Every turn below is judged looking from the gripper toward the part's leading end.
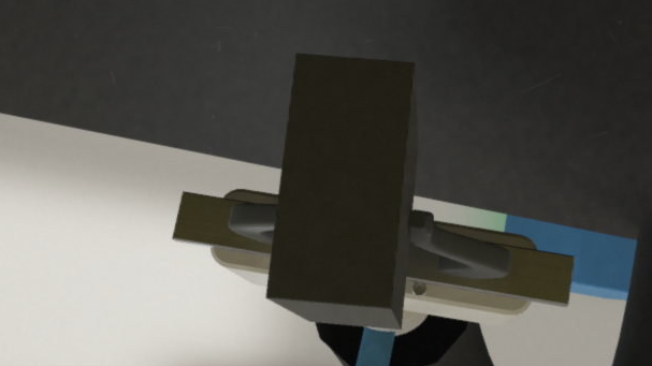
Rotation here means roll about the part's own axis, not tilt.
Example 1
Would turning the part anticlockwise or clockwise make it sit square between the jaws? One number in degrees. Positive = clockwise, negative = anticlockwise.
-5
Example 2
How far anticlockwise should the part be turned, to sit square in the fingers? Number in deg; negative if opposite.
5
